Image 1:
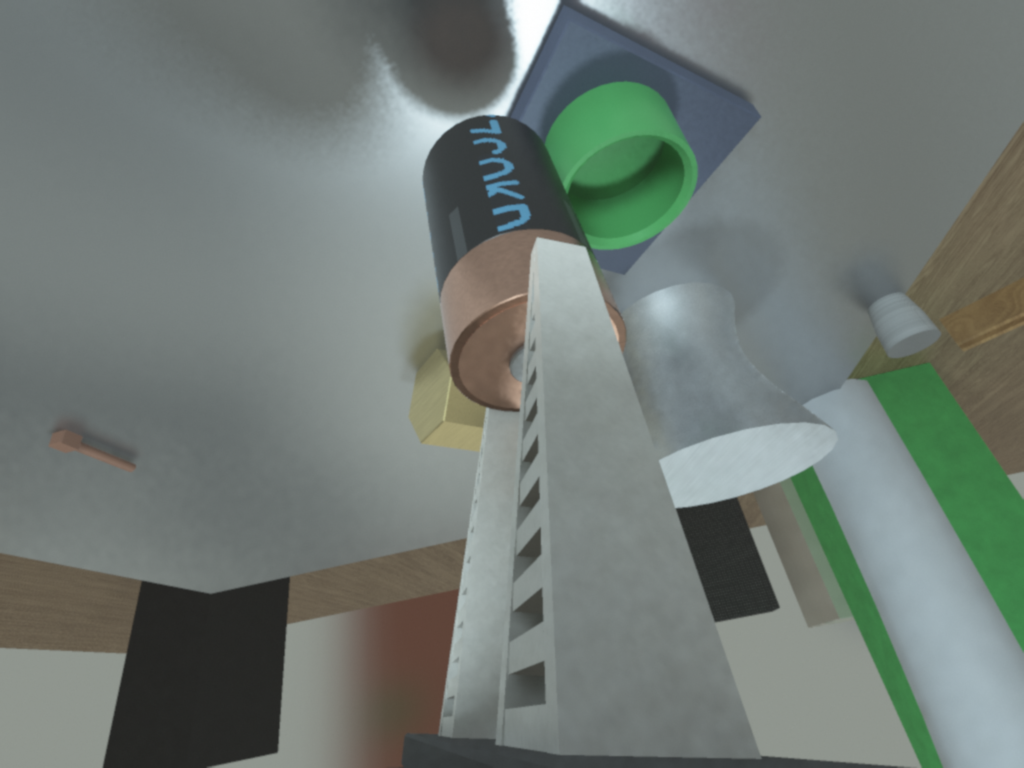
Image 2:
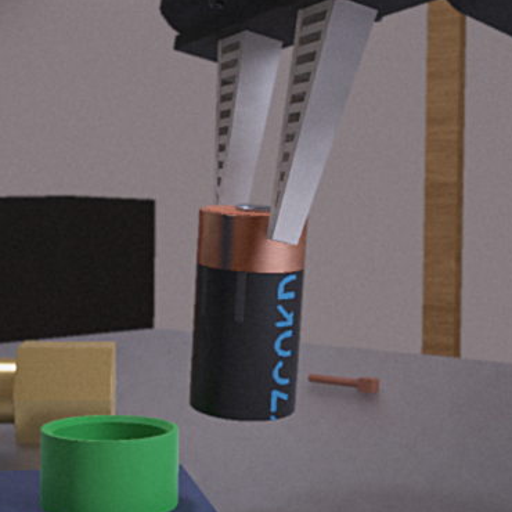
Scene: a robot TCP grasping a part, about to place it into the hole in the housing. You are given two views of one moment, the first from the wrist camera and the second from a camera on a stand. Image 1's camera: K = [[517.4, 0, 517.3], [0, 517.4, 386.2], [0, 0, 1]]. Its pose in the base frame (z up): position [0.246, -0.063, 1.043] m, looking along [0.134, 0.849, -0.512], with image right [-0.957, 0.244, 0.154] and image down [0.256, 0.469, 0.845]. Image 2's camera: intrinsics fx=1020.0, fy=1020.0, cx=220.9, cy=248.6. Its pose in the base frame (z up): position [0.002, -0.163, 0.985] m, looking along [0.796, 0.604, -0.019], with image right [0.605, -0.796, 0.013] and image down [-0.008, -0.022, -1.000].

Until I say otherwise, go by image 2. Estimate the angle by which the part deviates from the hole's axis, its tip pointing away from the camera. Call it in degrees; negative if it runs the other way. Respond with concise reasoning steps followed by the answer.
If it were straight, the part would be seen about 80° from end-on
It's seen about 74° from end-on
Its rear end leans 80 - 74 = 6° nearer to the camera, so its tip points further from the camera
Answer: 6
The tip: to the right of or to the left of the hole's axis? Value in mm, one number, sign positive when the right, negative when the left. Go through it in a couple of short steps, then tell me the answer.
Tip at (242, 406), hole at (110, 427)
Gap along the axis ≈ 4.2 mm
Pushed straight in, it lands at (241, 419)
Its miss has a component of 131.5 px to the right
Scale that way ≈ 3.31 px/mm
Offset = 131.5 / 3.31 = 39.7 mm
Answer: 39.7
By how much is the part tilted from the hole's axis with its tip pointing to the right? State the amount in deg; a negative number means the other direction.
-2
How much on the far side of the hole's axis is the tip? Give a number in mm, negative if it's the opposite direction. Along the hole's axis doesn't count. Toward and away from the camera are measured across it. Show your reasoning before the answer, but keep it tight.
Image 2: tip at (242, 406), hole at (110, 427)
Image 1: tip at (488, 180), hole at (626, 196)
Let g be the gap along the axis, d the offset away from image 2's camera, and s the offset to the right in image 2
s ≈ 39.8 mm
In image 2 it looks 6.1 mm out along the axis: 0.98 g + 0.19 d - 0.01 s = 6.1
In image 1 it looks -29.6 mm across the axis (right is positive): -0.89 d - 0.45 s = -29.6
Solving: g = 4.1 mm, d = 13.1 mm
Answer: 13.1
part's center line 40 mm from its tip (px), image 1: (517, 284)
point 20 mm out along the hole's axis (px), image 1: (646, 245)
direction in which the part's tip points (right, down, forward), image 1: [-0.19, -0.78, 0.60]
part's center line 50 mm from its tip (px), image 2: (251, 246)
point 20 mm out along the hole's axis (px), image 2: (110, 359)
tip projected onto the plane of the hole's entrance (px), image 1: (486, 170)
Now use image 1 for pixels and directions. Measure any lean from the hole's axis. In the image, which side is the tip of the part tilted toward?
Left
